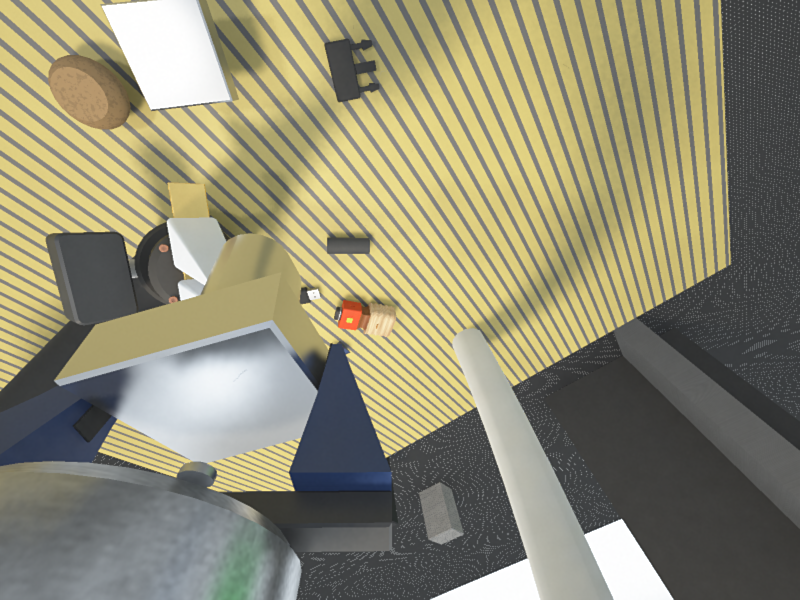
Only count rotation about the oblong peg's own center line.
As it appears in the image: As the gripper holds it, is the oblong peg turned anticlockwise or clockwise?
anticlockwise

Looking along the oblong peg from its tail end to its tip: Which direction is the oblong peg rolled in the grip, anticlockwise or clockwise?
anticlockwise
